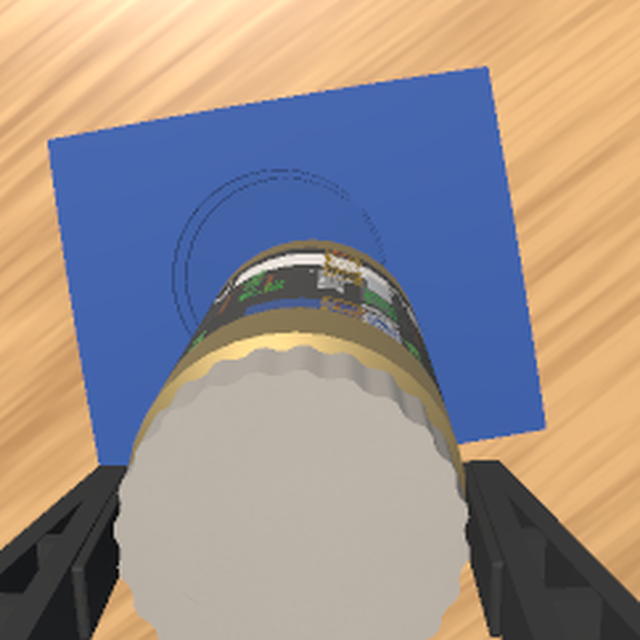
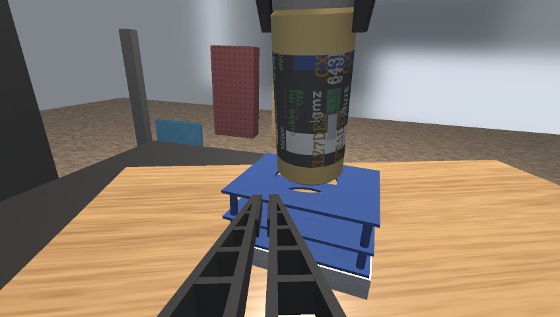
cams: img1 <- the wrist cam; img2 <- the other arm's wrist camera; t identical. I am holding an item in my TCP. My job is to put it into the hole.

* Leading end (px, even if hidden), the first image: [312, 343]
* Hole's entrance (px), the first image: [279, 276]
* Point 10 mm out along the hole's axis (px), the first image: [276, 276]
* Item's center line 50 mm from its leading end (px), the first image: [304, 414]
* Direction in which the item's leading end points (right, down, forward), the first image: [-0.02, -0.19, 0.98]
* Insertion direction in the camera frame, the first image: [-0.01, -0.02, 1.00]
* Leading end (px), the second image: [309, 168]
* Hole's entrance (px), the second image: [305, 177]
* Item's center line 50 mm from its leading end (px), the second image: [311, 90]
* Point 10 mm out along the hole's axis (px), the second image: [306, 164]
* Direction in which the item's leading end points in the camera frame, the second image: [0.03, 0.87, 0.49]
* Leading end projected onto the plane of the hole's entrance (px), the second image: [308, 187]
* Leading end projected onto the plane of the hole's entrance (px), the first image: [314, 340]
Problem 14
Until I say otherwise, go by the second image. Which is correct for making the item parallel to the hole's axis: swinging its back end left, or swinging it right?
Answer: Right
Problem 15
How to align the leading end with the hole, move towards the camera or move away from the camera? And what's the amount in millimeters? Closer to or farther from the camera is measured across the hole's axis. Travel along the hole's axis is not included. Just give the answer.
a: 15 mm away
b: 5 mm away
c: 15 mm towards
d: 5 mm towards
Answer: a
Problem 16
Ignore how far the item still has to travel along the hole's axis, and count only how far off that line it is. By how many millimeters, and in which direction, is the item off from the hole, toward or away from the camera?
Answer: 15 mm toward the camera
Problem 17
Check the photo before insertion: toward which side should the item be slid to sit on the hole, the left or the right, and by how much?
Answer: The left, 2 mm
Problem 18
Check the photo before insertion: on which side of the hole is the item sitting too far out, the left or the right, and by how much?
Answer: The right, 2 mm
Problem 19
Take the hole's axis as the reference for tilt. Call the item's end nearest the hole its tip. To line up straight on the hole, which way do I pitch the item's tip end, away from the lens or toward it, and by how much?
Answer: Toward the lens, 9°
